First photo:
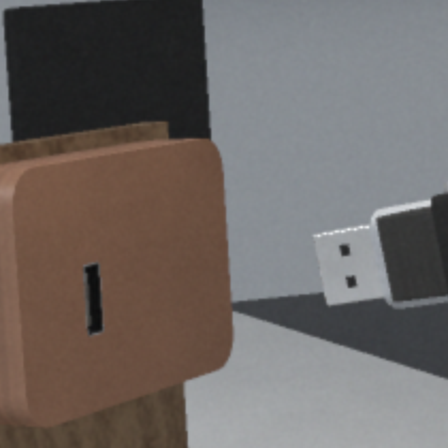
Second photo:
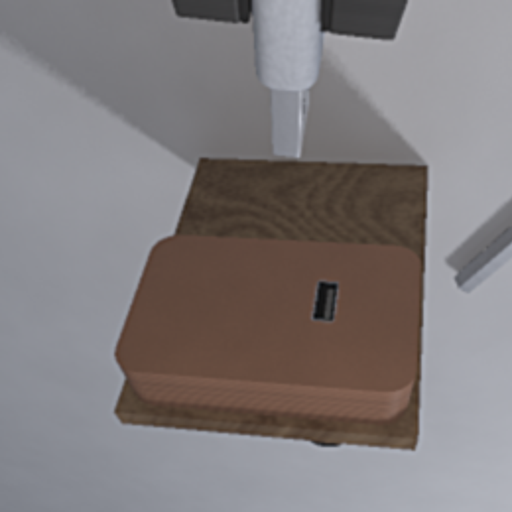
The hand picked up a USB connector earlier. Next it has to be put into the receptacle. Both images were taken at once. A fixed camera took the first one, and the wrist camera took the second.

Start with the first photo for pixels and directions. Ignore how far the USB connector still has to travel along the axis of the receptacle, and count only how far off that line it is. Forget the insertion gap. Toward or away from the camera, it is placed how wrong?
Too far away from the camera
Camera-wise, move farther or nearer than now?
Nearer
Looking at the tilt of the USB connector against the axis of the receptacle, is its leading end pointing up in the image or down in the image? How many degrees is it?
8.5° down
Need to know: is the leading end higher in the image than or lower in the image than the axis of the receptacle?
Higher
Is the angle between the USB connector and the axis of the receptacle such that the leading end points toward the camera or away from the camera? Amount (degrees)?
6.6° away
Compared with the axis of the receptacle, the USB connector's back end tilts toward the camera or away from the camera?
Toward
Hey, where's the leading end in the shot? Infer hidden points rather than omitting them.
(326, 268)
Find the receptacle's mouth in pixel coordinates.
(93, 299)
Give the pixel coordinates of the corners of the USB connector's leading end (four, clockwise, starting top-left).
(311, 235), (326, 231), (341, 302), (326, 306)
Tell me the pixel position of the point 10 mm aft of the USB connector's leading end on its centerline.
(378, 260)
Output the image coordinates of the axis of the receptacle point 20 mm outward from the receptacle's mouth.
(190, 301)
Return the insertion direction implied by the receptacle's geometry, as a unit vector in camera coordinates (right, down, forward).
[-0.75, 0.00, 0.66]
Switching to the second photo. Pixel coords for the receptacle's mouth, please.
(325, 301)
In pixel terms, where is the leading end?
(291, 128)
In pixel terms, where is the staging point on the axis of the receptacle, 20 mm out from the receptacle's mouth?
(325, 230)
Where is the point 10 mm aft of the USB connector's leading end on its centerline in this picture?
(291, 65)
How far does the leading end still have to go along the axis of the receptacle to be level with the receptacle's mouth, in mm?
43.3 mm
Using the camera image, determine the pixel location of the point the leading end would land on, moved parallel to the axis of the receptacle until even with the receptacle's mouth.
(302, 316)
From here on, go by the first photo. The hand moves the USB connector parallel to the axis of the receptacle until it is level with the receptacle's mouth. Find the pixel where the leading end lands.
(106, 265)
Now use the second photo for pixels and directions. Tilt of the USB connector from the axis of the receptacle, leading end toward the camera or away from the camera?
Away
